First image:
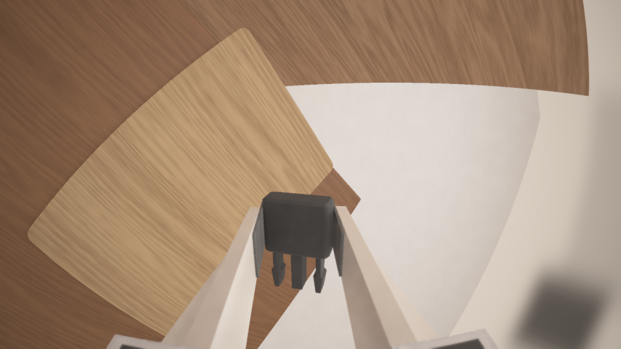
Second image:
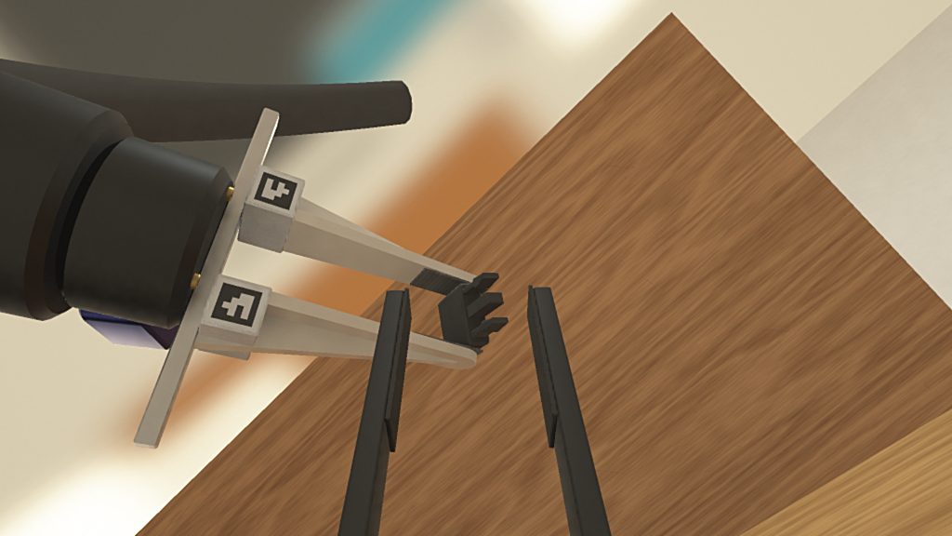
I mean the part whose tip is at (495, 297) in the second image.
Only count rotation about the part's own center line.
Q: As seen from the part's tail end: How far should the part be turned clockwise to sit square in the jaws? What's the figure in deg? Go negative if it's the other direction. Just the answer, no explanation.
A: -17.0
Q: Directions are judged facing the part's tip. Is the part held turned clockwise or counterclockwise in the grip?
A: counterclockwise
